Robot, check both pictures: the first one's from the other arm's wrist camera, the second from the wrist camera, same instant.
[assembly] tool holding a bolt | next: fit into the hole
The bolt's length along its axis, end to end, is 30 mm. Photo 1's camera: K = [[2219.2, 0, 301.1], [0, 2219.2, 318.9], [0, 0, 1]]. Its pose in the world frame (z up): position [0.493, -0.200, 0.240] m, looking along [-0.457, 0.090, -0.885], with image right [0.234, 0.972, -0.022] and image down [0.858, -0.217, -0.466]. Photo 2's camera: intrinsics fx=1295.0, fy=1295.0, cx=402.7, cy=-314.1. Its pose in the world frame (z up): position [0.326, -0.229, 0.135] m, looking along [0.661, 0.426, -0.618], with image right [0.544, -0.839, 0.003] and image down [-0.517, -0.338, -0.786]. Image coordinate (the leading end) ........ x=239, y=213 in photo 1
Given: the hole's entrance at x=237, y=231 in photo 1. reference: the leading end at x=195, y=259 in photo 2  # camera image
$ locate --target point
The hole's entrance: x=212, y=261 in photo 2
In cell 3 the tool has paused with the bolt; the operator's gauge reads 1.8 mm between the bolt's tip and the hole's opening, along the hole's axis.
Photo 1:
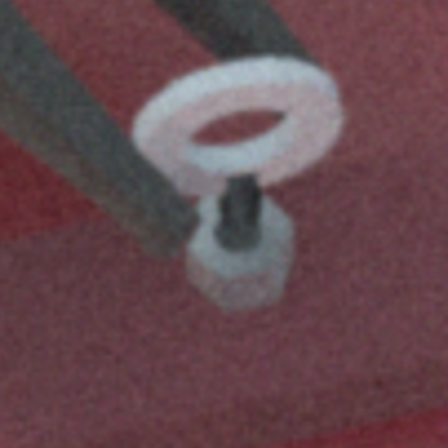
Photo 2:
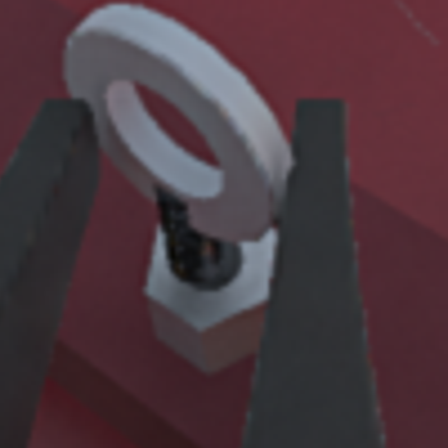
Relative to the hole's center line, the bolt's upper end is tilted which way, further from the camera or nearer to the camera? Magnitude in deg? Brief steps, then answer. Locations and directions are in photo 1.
Leading end at x=239, y=213
30 mm back along its center line: x=236, y=73
If it were straight, that would be at x=226, y=63
The difference has a component of 10.9 px nearer to the camera
At about 8.2 px/mm, that's 10.9 / 8.2 = 1.3 mm
Its upper end leans asin(1.3 / 30) = 2° that way, so its leading end points further from the camera
=> nearer, 2°

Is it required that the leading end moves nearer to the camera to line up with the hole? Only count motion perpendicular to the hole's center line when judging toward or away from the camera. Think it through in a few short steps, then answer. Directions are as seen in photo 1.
Photo 1: leading end at x=239, y=213, hole at x=237, y=231
Photo 2: leading end at x=195, y=259, hole at x=212, y=261
Let g be the gap along the axis, d the offset away from photo 1's camera, and s the offset to the right in photo 1
s ≈ 0.4 mm
In photo 1 it looks 2.1 mm out along the axis: 0.5 g + 0.86 d = 2.1
In photo 2 it looks 0.5 mm out along the axis: 0.48 g - 0.48 d + 0.73 s = 0.5
Solving: g = 1.8 mm, d = 1.4 mm
=> yes

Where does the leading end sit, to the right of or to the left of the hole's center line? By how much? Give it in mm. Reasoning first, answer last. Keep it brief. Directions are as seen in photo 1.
Leading end at x=239, y=213, hole at x=237, y=231
Gap along the axis ≈ 1.8 mm
Pushed straight in, it lands at x=240, y=221
Its miss has a component of 3.9 px to the right
Scale that way ≈ 8.77 px/mm
Offset = 3.9 / 8.77 = 0.4 mm
=> right, 0.4 mm

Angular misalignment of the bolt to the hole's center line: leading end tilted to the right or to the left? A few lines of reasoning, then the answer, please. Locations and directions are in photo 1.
Leading end at x=239, y=213
30 mm back along its center line: x=236, y=73
If it were straight, that would be at x=226, y=63
The difference has a component of 9.4 px to the right
At about 9.87 px/mm, that's 9.4 / 9.87 = 1.0 mm
Its upper end leans asin(1.0 / 30) = 2° that way, so its leading end points to the left
=> left
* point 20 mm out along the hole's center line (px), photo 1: x=228, y=137
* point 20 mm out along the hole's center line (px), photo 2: x=190, y=135
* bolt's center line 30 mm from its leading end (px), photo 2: x=162, y=36
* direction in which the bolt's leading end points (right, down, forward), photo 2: [-0.01, 0.82, 0.57]
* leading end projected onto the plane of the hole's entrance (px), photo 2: x=197, y=269

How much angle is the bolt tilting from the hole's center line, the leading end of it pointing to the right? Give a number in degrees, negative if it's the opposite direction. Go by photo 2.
-1

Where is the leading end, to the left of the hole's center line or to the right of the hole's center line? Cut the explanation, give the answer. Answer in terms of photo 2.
left
